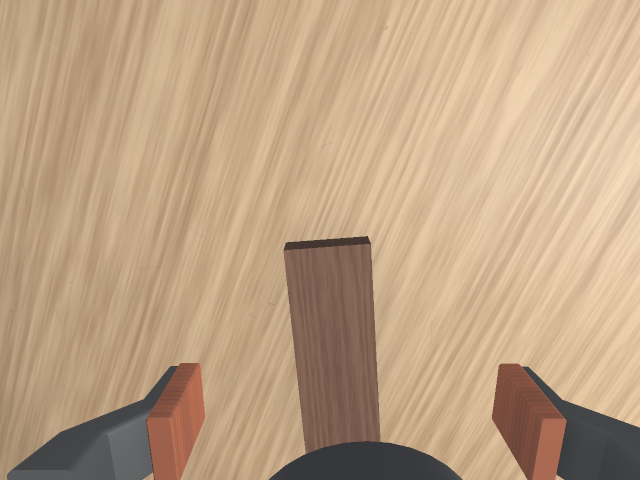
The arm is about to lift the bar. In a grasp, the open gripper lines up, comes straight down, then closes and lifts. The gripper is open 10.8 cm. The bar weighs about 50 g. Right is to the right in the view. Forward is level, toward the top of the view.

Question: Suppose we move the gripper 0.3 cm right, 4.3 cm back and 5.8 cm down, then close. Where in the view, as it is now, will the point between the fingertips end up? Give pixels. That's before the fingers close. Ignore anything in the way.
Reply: [346, 393]

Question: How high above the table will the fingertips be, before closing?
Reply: 2.2 cm

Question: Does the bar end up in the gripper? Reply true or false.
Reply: false
